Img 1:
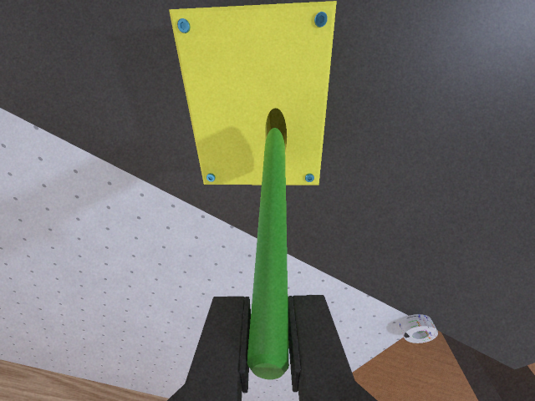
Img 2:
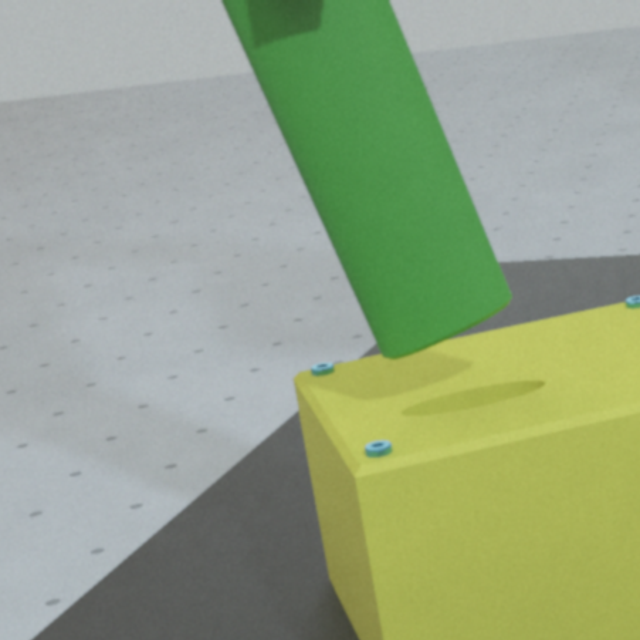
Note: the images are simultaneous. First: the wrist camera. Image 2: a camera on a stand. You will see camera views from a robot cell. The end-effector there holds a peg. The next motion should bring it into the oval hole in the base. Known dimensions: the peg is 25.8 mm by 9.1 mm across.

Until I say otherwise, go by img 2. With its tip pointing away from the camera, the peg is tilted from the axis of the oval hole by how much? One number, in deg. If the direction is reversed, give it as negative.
+4
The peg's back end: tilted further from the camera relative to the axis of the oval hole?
no
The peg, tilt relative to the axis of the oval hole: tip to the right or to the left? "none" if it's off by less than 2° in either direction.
right
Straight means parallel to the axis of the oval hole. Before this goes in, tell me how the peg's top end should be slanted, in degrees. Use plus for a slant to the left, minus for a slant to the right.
-14°
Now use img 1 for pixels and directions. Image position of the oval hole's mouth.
[275, 137]
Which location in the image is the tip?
[274, 152]
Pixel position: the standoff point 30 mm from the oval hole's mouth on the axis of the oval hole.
[272, 162]
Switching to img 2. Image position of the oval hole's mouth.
[473, 397]
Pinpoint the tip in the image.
[450, 331]
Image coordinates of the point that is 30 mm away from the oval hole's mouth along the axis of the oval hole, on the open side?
[449, 237]
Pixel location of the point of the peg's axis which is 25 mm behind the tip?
[395, 206]
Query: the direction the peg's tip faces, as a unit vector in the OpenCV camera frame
[0.36, 0.85, 0.38]
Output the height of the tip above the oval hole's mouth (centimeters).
1.32
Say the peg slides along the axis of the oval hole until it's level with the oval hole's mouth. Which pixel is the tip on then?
[460, 400]
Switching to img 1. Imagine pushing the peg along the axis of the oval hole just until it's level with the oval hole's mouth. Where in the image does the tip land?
[276, 142]
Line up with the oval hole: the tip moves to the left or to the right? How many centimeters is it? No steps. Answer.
0.04 cm left
